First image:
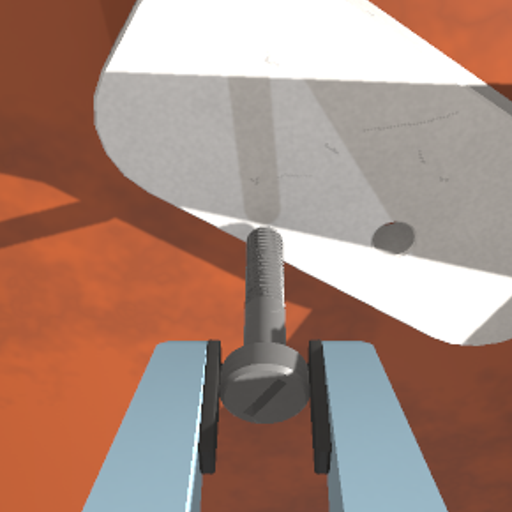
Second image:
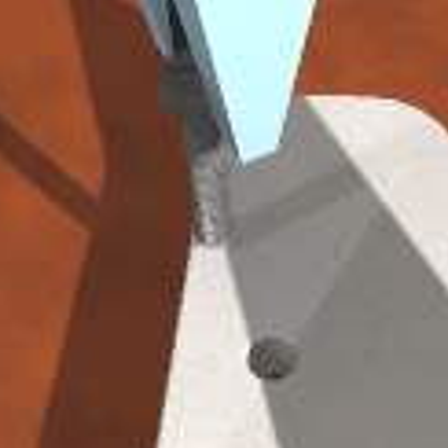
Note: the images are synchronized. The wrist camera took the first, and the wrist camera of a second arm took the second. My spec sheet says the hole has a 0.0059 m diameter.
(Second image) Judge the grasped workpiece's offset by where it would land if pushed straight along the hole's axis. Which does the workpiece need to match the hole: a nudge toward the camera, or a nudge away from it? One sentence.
It needs a nudge toward the camera.
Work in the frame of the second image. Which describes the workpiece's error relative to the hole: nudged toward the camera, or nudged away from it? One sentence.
It's nudged away from the camera.
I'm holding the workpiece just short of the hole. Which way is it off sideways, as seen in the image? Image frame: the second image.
Left.
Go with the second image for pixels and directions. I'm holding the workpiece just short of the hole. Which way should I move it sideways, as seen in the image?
Right.
